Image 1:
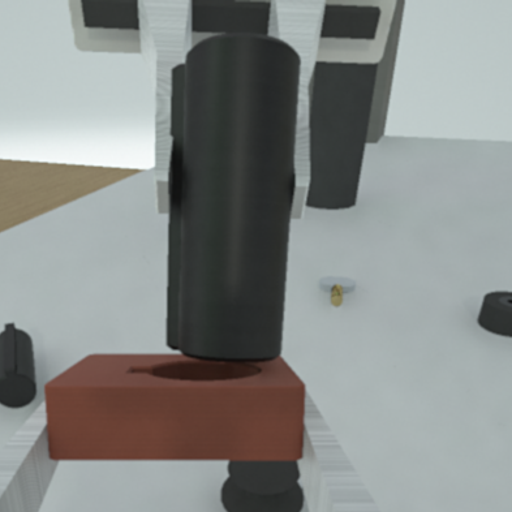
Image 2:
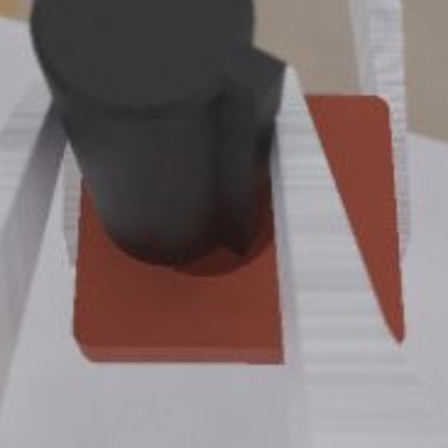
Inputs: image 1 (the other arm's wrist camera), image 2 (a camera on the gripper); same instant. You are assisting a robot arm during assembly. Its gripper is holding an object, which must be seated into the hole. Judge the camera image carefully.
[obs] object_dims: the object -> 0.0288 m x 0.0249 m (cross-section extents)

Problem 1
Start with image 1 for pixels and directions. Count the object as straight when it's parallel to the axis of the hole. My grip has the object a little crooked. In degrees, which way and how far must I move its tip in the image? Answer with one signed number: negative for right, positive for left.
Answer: -2°
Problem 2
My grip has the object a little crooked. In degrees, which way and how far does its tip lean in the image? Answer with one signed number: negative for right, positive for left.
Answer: 2°
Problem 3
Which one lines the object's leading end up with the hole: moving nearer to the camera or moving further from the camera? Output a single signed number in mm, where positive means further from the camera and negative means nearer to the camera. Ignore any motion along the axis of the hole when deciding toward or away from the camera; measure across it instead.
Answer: -1.1
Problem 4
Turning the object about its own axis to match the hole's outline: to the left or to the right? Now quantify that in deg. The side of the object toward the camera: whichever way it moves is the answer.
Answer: Right, 30 degrees
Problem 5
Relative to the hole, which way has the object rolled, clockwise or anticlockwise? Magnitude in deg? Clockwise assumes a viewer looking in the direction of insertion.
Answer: Clockwise, 30 degrees
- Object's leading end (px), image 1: [229, 355]
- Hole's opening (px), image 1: [203, 369]
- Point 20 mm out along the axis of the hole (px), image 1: [203, 284]
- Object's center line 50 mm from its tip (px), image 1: [239, 131]
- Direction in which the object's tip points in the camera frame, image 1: [-0.04, 0.98, 0.21]
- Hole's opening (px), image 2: [206, 196]
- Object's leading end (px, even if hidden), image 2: [169, 195]
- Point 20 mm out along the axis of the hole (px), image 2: [209, 155]
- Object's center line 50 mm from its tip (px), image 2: [150, 70]
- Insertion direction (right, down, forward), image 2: [-0.05, 0.40, 0.92]
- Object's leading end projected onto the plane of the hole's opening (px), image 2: [169, 201]
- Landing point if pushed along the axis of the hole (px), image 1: [229, 368]
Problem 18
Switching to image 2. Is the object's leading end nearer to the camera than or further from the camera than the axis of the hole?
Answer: Nearer
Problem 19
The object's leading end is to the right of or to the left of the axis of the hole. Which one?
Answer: Left
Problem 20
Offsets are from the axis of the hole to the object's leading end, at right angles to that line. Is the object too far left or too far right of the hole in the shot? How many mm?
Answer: Left, 6.3 mm
